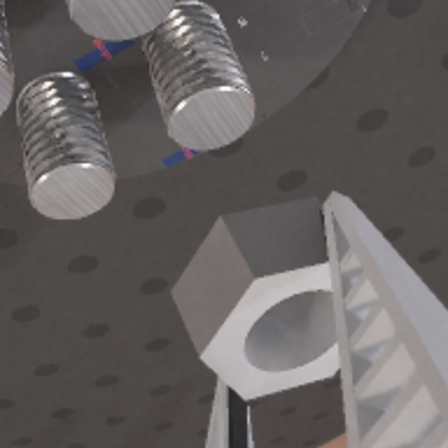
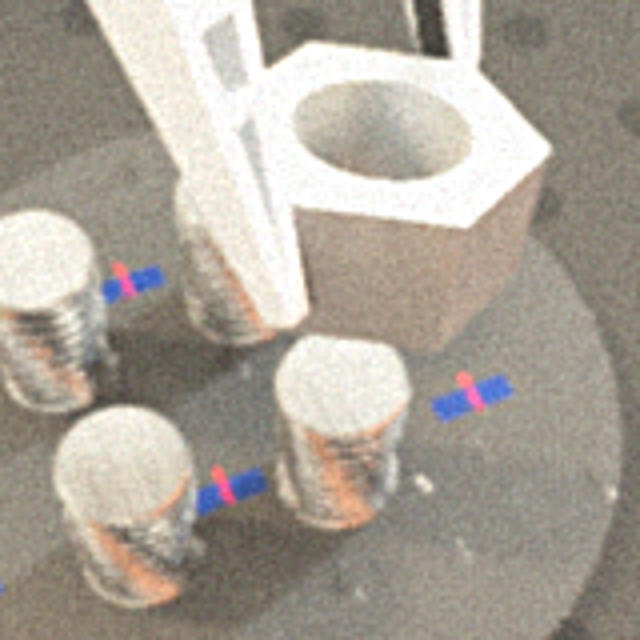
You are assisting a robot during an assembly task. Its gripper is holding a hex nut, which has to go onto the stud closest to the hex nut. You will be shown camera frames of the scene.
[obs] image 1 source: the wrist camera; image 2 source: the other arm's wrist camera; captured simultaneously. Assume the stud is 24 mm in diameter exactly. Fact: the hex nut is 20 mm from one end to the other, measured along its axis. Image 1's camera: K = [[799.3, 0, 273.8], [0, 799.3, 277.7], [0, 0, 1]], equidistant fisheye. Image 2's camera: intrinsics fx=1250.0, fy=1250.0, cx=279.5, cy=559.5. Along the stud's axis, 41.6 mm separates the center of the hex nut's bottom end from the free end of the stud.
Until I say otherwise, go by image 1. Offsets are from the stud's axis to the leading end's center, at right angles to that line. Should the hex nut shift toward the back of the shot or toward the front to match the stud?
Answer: Toward the front
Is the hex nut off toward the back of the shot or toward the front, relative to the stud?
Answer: Toward the back
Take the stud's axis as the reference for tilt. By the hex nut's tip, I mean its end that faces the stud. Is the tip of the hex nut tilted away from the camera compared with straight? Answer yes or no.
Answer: yes
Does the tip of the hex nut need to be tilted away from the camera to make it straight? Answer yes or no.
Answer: no
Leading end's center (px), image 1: x=262, y=270
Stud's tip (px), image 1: x=213, y=121
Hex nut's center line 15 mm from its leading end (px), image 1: x=288, y=315
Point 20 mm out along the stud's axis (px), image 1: x=235, y=181
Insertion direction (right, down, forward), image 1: [-0.30, -0.83, 0.48]
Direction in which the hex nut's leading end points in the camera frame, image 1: [-0.38, -0.66, 0.65]
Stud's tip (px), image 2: x=343, y=379
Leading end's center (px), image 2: x=362, y=255
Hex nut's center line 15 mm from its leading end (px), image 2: x=376, y=164
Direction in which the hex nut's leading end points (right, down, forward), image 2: [-0.08, 0.63, 0.77]
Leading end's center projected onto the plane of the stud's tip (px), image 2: x=346, y=411
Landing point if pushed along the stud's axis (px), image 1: x=215, y=137
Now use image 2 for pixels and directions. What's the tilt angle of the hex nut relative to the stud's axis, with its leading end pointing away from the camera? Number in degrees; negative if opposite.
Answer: -14
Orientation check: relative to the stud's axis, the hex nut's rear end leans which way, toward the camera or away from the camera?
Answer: Away
